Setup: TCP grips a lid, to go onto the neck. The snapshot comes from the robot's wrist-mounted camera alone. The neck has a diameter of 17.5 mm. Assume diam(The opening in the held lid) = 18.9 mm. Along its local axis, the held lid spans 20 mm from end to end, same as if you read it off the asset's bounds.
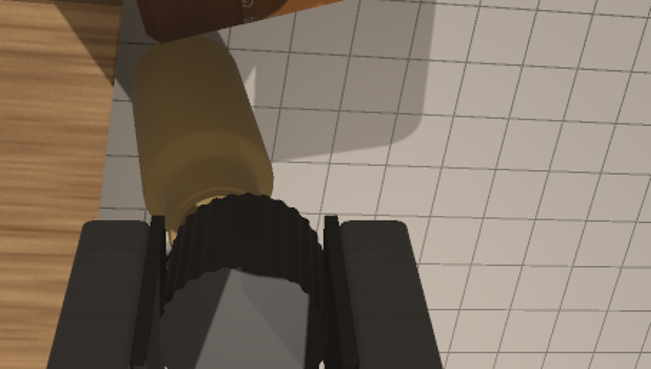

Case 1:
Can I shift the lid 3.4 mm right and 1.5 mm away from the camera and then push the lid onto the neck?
Not yet. That move goes the wrong way. Tilt the lid's back end 10 degrees right and 5 degrees away from the camera, pivoting on its leading end. Move the lid 3.4 mm left and 1.5 mm away from the camera. Then guide it straight on.
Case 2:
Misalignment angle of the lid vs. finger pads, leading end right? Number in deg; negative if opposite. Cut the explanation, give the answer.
+2
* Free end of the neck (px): [219, 231]
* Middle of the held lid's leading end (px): [246, 259]
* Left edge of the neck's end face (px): [169, 244]
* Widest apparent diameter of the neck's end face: 102 px
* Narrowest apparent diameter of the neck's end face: 84 px
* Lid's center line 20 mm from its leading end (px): [242, 338]
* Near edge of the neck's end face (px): [208, 189]
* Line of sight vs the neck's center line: 35 degrees
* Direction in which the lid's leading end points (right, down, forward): [0.03, -0.36, 0.93]
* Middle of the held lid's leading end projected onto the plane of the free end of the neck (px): [236, 219]
